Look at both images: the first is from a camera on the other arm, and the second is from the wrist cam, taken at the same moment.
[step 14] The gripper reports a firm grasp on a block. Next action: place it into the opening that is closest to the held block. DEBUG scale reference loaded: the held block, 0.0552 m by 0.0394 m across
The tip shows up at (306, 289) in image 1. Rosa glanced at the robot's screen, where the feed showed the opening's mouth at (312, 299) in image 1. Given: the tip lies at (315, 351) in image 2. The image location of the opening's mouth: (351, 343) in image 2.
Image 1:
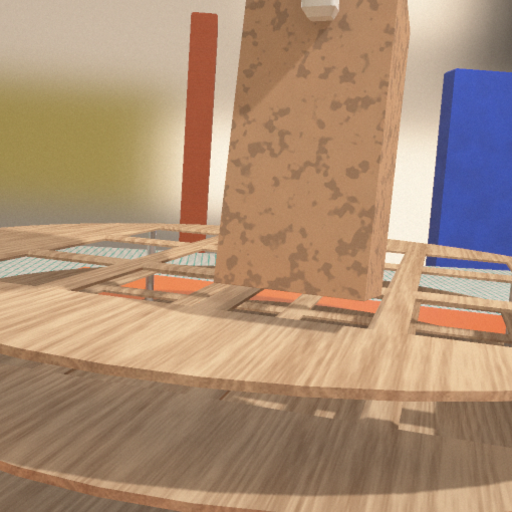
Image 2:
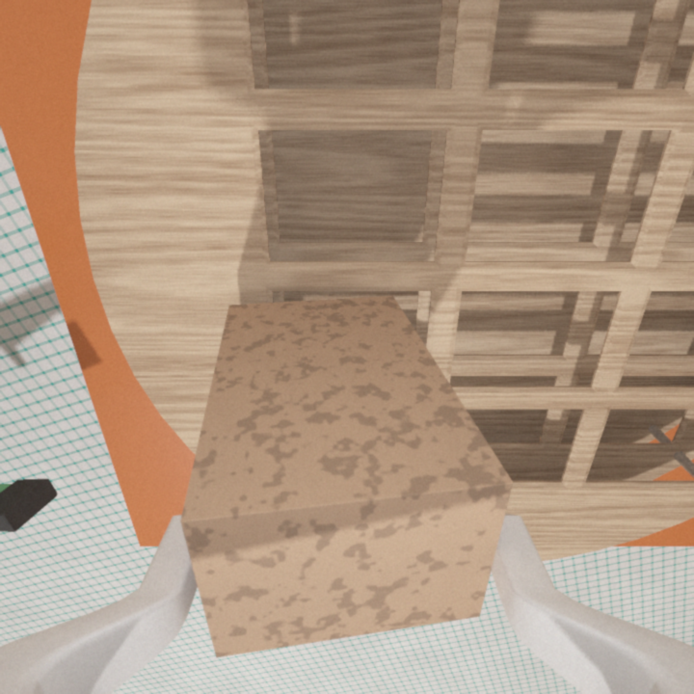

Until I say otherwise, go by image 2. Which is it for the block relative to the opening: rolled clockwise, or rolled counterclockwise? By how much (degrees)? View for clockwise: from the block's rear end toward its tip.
0.0°
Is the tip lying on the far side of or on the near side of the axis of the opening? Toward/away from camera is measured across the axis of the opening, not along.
far side
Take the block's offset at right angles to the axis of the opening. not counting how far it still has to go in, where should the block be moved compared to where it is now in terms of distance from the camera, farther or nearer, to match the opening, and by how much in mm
nearer, 1.2 mm
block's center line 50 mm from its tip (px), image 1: (325, 120)
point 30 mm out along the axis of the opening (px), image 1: (319, 203)
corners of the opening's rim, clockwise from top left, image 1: (223, 308), (271, 279), (384, 291), (366, 327)
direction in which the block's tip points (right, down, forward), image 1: [-0.11, 0.99, -0.02]
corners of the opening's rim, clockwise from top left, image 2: (271, 292), (432, 292), (422, 389), (279, 389)
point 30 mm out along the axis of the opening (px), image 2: (352, 388)
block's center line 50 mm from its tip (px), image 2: (331, 444)
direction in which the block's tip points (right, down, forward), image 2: [-0.15, -0.47, 0.87]
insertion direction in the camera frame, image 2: [0.00, -0.47, 0.88]
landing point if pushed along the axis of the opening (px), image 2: (316, 344)
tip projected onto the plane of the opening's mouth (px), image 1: (304, 307)
